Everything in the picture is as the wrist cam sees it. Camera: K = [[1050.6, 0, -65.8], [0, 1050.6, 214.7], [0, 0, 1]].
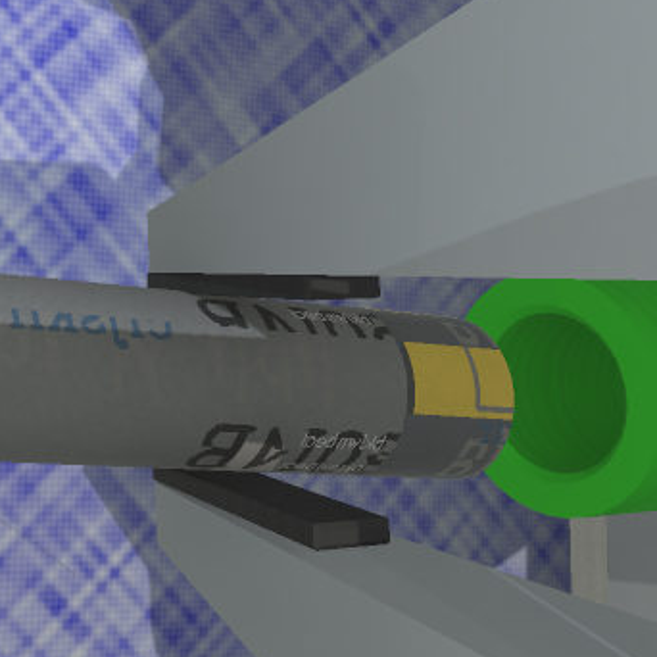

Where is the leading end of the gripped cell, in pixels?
[450, 397]
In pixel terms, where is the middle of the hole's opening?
[544, 392]
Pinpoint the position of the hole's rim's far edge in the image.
[482, 395]
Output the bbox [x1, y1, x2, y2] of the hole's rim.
[481, 313, 618, 474]
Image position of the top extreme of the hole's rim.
[532, 313]
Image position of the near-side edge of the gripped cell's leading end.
[516, 394]
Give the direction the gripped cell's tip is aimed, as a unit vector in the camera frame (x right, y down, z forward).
[0.95, 0.10, 0.29]
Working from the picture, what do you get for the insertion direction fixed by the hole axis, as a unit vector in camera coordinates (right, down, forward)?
[0.95, 0.01, 0.31]
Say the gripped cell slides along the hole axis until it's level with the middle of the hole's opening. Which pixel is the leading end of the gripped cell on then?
[543, 392]
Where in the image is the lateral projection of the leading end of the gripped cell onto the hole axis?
[451, 397]
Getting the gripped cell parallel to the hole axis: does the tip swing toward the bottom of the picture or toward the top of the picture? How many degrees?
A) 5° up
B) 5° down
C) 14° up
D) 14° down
A
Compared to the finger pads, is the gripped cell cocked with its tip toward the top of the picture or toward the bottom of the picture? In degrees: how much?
6° down
